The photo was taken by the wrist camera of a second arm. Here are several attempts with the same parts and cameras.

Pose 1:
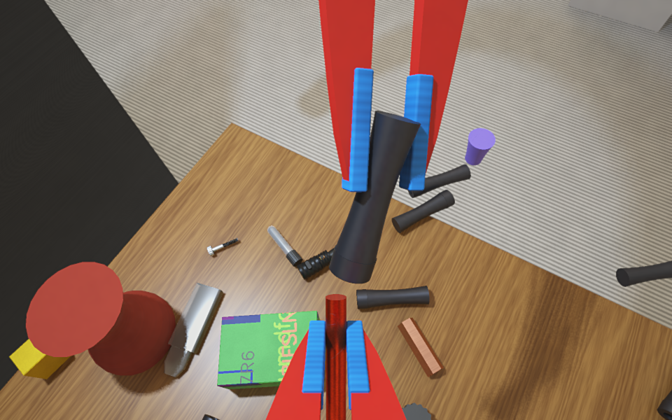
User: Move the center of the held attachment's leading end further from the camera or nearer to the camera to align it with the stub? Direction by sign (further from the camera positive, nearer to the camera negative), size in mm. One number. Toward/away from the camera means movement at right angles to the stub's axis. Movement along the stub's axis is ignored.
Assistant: 0.1
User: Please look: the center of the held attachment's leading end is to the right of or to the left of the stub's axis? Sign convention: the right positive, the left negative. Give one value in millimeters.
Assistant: 5.3
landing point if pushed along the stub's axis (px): (349, 297)
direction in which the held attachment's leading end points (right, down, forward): [-0.26, 0.91, 0.33]

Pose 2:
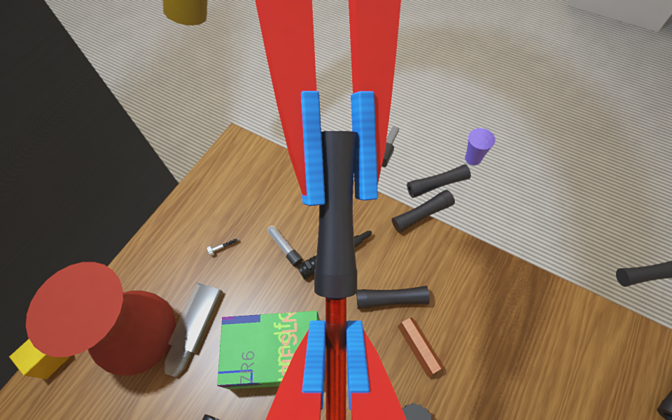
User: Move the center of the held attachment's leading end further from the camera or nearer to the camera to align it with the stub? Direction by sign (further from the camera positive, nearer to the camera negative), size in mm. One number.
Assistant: 0.0
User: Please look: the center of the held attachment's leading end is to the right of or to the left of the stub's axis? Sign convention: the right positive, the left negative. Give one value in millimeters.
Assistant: 0.0
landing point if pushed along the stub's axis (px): (335, 297)
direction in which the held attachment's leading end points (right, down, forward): [0.00, 1.00, 0.10]

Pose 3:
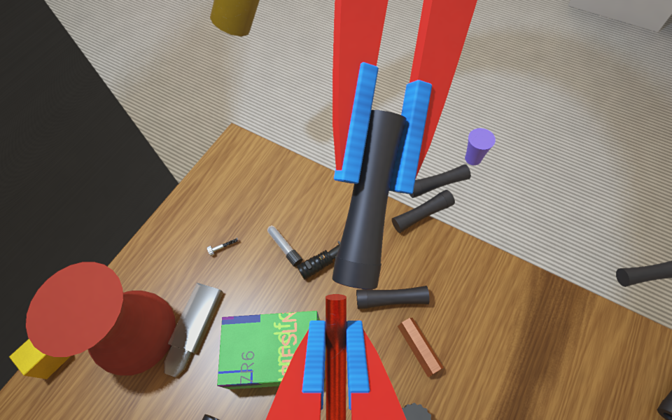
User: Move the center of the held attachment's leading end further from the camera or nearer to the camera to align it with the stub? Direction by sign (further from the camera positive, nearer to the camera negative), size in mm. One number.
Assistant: 10.6
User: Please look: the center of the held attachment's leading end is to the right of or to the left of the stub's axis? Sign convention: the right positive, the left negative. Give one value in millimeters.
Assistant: 6.9
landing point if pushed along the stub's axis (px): (354, 306)
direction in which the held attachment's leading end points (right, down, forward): [-0.17, 0.98, 0.03]

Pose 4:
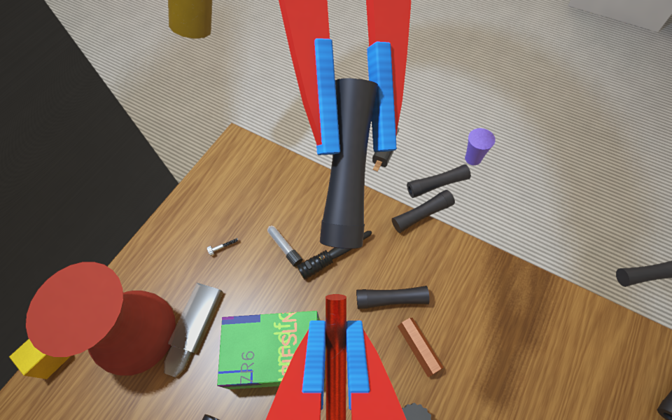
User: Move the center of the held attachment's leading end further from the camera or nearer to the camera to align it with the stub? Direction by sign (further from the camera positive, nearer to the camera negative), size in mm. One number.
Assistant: -1.2
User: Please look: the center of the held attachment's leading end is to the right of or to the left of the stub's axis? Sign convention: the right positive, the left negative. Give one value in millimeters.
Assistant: 2.0
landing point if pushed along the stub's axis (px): (341, 296)
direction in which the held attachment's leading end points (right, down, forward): [-0.09, 0.99, 0.11]

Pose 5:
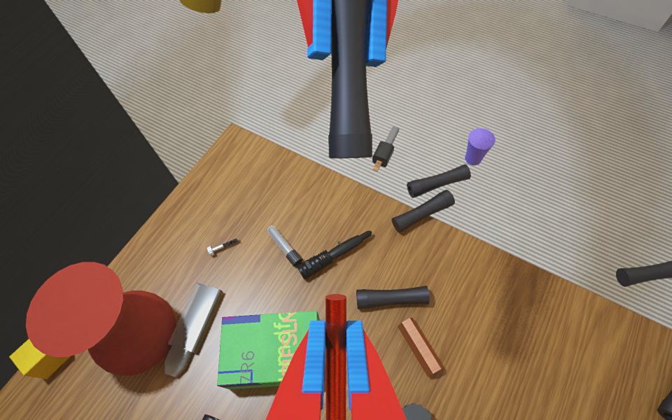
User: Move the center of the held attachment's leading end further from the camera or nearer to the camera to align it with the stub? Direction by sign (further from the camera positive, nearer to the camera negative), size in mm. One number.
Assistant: -2.4
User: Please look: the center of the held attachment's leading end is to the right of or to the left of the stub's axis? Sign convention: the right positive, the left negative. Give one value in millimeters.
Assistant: 5.6
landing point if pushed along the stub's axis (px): (350, 295)
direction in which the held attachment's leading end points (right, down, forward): [0.03, 0.99, 0.15]

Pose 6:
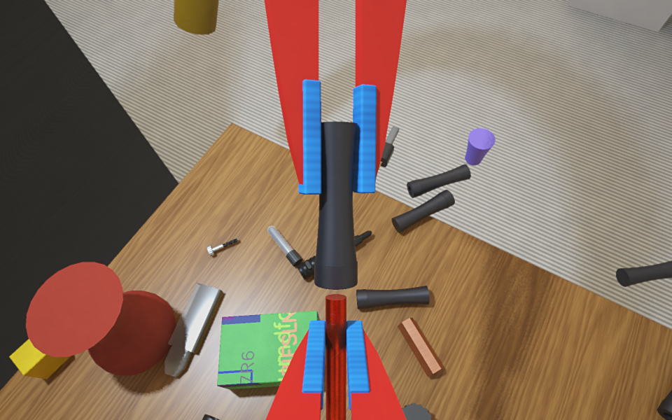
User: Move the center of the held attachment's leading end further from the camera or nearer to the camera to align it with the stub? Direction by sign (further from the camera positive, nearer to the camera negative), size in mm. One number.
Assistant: 0.0
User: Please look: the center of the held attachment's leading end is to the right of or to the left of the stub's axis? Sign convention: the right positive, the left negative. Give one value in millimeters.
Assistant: 0.0
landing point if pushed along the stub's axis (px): (335, 297)
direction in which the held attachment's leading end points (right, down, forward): [0.00, 1.00, 0.10]

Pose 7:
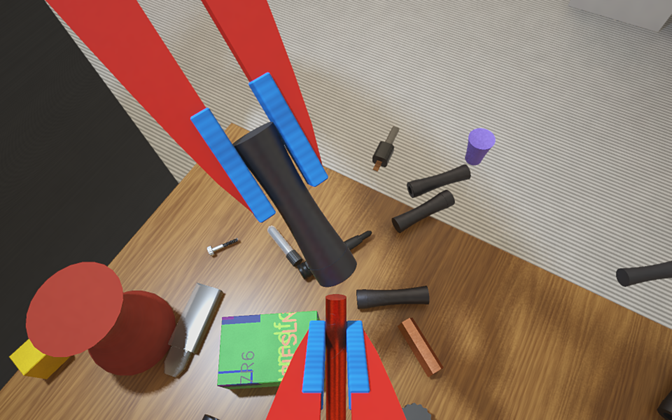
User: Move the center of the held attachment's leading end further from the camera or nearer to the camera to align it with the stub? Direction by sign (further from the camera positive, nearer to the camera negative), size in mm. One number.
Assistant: 1.3
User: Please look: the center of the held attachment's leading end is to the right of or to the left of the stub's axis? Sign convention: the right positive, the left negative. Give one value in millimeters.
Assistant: 0.7
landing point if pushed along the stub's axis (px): (337, 298)
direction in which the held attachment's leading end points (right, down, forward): [0.47, 0.81, 0.36]

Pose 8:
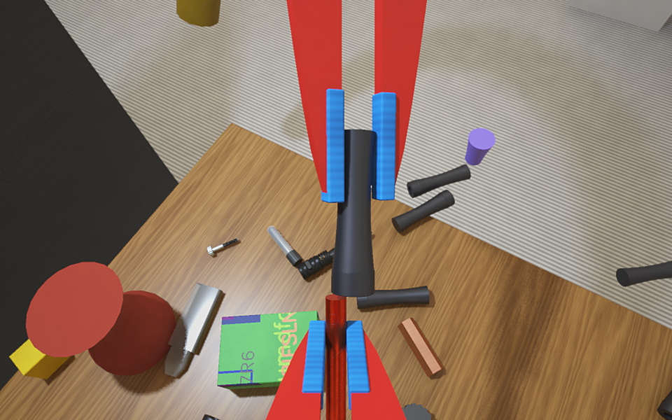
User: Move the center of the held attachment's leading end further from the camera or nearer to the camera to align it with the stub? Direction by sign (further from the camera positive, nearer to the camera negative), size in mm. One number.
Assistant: 2.2
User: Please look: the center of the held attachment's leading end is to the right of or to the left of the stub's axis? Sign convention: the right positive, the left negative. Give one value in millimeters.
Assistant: 6.5
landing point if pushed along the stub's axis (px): (352, 299)
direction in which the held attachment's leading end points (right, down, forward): [-0.01, 1.00, 0.01]
